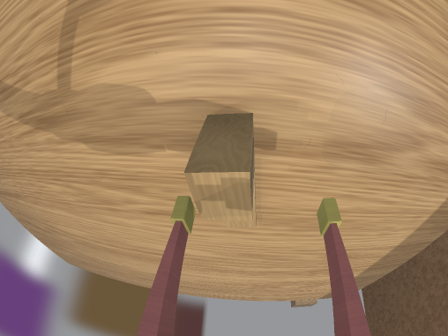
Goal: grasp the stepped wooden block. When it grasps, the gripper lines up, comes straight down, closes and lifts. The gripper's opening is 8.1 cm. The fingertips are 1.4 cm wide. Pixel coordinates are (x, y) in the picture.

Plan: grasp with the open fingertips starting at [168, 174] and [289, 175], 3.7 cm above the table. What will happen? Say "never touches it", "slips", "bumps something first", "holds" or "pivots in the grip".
holds
